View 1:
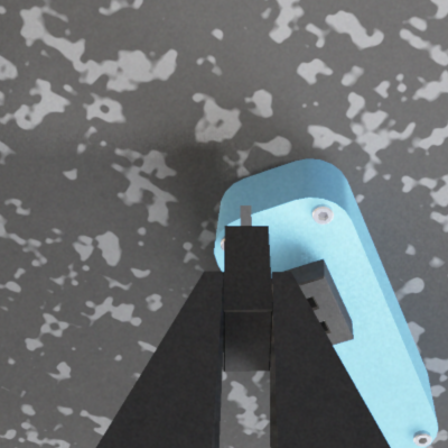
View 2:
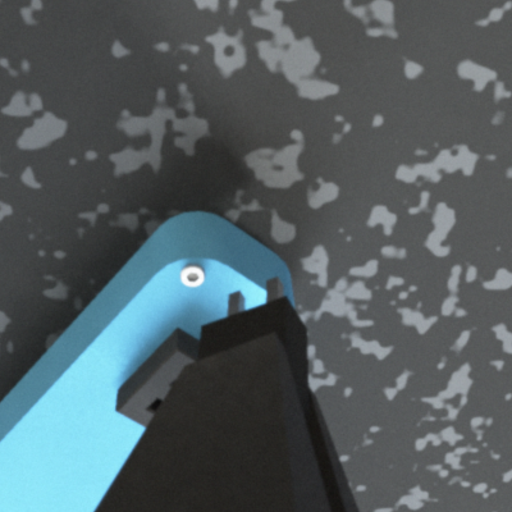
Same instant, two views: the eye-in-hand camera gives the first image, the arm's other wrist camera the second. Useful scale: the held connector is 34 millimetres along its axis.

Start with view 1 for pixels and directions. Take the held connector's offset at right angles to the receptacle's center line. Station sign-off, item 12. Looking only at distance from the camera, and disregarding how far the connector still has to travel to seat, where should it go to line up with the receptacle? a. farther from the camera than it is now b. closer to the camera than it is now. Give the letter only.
a
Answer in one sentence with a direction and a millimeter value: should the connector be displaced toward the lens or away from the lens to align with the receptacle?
It should be displaced 27.9 mm away from the lens.
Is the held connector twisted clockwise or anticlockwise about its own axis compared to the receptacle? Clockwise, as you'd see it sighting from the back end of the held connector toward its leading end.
Clockwise
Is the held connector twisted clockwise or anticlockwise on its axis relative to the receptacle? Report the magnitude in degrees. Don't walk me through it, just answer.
24° clockwise
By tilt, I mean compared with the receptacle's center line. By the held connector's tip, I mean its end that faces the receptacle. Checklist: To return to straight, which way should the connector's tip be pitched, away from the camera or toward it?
The tip should be pitched 7° away from the camera.
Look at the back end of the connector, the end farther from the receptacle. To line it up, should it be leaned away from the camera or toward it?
Toward it
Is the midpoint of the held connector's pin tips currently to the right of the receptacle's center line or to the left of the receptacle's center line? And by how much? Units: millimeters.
16.2 mm left
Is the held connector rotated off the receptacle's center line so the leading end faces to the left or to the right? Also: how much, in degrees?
3° left
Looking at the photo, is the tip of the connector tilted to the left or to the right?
To the left.
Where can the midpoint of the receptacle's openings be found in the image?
[314, 316]
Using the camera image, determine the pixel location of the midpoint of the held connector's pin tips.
[245, 223]
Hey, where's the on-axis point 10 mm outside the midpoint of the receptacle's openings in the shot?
[315, 345]
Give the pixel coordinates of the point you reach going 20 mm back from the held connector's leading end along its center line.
[246, 289]
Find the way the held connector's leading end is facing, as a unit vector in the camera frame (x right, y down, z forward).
[-0.06, -0.59, 0.81]
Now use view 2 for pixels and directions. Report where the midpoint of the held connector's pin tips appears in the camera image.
[255, 289]
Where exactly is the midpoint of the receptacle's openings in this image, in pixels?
[170, 395]
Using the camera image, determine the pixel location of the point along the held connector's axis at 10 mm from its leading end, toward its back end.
[254, 325]
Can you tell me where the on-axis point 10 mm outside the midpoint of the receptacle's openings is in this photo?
[169, 429]
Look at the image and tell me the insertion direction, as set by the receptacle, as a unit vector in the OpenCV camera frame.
[-0.09, -0.51, 0.86]
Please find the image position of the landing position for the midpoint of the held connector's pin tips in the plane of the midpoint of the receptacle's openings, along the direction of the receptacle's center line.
[255, 283]
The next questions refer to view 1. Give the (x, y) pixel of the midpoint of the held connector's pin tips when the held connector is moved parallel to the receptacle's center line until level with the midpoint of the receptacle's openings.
[246, 218]
